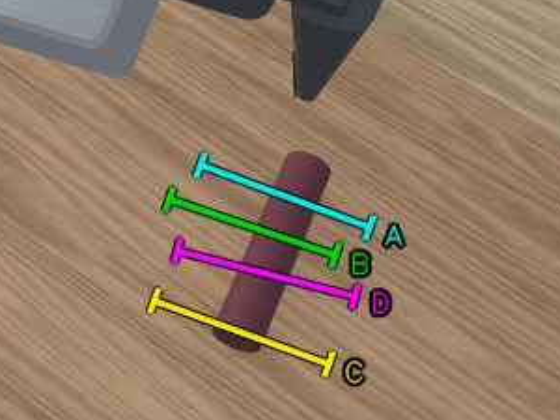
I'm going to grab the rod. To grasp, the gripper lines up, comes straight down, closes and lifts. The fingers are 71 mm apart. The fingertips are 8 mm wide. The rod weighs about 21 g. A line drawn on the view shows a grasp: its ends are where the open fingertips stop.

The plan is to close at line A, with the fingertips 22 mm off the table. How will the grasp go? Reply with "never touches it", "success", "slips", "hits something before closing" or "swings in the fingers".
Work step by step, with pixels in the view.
Open fingertips: (200, 164) and (369, 227)
Way in: clear.
Between the pads: nothing. They close 3 mm short of it.
Answer: never touches it
